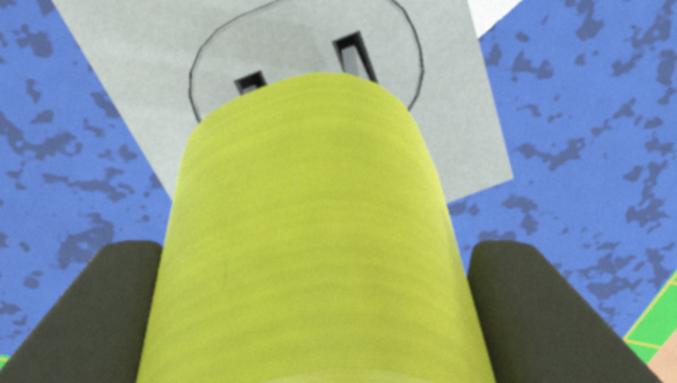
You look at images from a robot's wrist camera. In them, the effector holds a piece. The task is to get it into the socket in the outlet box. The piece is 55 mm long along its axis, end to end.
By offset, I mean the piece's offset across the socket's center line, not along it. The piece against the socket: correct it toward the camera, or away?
away
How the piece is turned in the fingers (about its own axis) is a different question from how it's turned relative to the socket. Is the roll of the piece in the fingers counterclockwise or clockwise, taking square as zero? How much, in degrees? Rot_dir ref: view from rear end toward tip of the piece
24.4 degrees counterclockwise
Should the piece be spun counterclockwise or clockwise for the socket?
Clockwise
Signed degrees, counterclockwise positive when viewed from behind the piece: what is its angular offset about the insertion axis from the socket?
+3.7
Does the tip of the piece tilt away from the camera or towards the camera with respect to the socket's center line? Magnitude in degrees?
0.6 degrees towards
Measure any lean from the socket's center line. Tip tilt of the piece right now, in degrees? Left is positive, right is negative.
-7.1°
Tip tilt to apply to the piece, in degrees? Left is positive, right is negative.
+7.1°
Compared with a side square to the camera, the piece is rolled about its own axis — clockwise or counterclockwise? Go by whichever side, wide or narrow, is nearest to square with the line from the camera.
Counterclockwise
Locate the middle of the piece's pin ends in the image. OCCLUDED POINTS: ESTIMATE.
(308, 87)
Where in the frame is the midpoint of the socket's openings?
(307, 84)
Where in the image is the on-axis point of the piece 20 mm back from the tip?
(313, 190)
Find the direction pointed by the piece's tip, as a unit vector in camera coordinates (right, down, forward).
[0.00, -0.57, 0.82]
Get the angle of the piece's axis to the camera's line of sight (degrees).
30.2
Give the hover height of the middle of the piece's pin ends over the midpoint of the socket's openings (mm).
2.0
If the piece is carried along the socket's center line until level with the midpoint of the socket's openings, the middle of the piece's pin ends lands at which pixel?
(306, 80)
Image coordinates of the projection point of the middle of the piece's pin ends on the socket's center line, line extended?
(310, 91)
